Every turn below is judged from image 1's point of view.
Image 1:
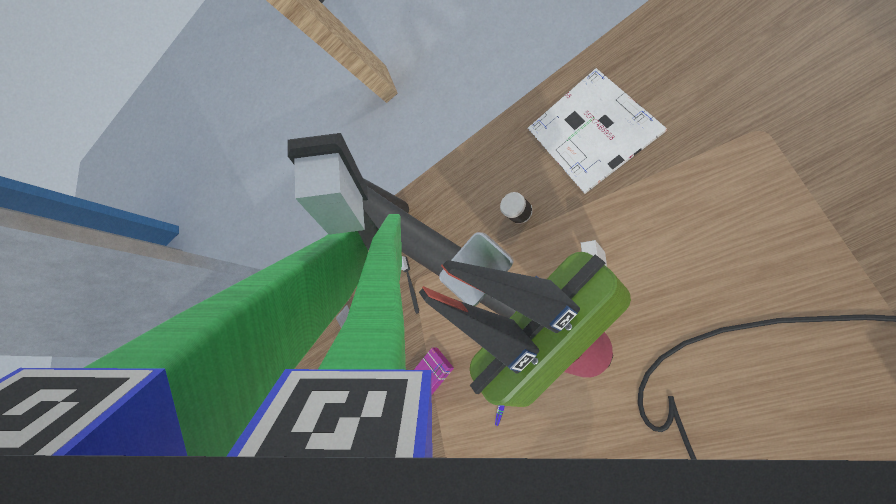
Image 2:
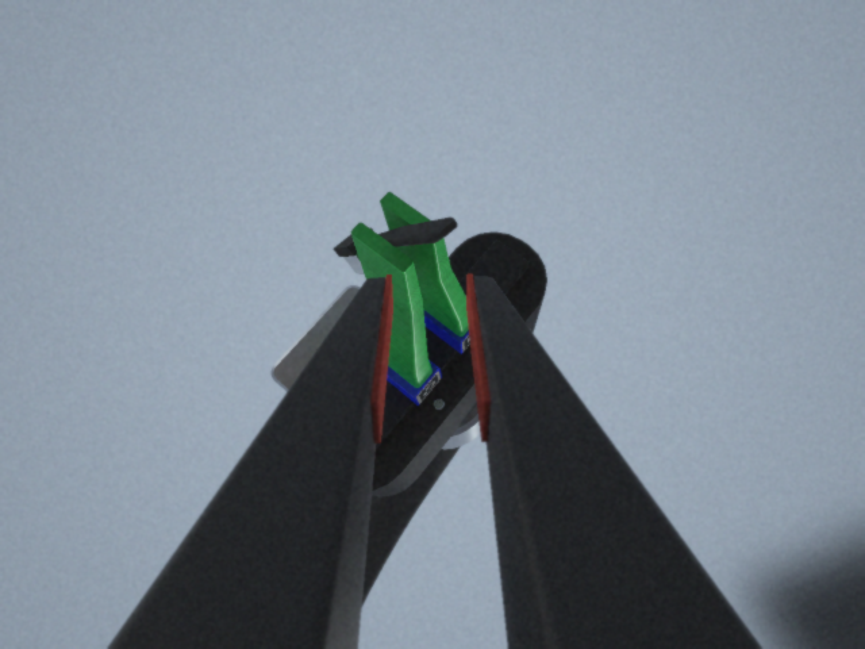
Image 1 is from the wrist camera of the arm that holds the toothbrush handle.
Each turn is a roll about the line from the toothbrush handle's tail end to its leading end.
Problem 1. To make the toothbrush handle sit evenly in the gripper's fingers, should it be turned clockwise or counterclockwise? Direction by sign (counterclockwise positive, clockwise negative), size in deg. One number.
-8

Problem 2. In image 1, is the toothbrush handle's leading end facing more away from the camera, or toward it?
away

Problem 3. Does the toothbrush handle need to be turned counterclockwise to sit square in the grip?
no
